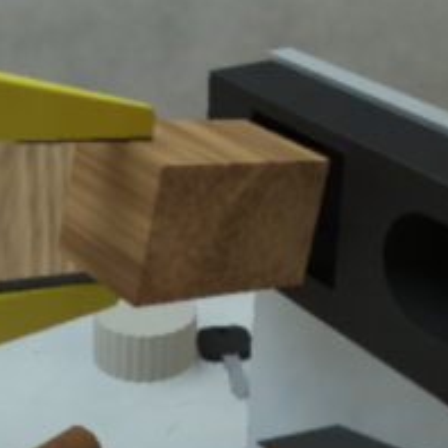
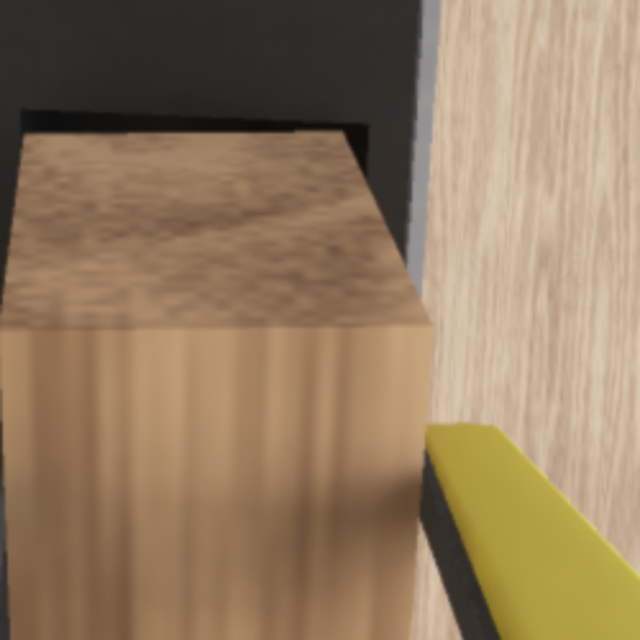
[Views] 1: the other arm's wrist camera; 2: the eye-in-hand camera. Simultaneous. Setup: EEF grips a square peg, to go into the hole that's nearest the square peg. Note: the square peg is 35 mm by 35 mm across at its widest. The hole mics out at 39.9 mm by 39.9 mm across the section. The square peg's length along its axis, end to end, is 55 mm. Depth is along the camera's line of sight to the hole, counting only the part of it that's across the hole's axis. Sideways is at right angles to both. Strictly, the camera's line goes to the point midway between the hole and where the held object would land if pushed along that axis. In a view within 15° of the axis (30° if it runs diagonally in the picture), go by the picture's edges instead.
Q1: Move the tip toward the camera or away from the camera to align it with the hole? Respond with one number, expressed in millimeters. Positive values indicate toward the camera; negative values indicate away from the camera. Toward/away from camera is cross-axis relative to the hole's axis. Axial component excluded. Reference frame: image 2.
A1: -1.8
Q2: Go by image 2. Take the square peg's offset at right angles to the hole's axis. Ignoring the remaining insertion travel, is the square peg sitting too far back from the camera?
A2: No.
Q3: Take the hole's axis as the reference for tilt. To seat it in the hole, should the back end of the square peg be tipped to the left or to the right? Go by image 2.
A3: left
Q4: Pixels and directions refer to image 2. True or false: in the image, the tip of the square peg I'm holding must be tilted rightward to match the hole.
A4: True
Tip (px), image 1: [272, 199]
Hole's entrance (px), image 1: [291, 197]
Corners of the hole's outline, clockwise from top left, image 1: [252, 108], [345, 154], [334, 292], [245, 236]
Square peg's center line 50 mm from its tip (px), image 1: [122, 209]
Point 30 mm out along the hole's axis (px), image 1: [201, 222]
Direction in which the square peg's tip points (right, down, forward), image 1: [0.73, 0.01, 0.69]
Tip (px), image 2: [182, 281]
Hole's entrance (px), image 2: [190, 283]
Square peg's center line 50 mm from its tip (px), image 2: [209, 492]
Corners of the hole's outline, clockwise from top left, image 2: [20, 109], [369, 123], [352, 450], [28, 427]
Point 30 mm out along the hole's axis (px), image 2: [147, 376]
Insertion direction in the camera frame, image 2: [0.16, -0.35, 0.92]
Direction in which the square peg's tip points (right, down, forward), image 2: [-0.03, -0.41, 0.91]
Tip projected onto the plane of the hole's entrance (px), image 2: [189, 267]
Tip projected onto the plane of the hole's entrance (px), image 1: [287, 195]
